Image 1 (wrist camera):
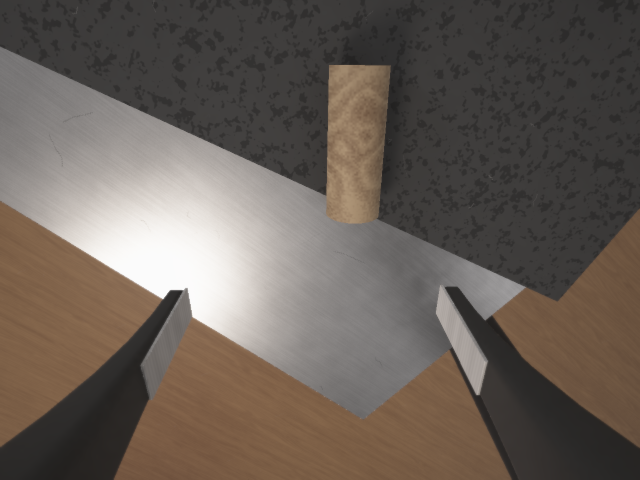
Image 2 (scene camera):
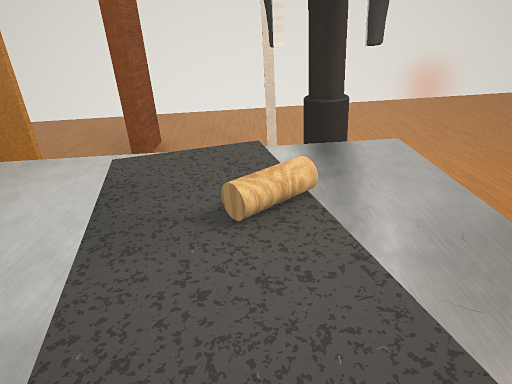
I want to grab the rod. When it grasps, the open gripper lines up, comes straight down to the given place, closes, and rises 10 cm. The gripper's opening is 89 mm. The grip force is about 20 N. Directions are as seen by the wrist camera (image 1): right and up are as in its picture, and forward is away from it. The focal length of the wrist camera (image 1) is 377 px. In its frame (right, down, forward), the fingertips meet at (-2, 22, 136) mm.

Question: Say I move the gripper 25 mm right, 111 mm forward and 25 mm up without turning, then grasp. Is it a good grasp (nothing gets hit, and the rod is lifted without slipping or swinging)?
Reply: No.

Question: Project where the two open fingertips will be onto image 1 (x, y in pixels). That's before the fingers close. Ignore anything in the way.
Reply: (288, 235) and (423, 234)

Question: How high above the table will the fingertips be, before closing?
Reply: 21 mm
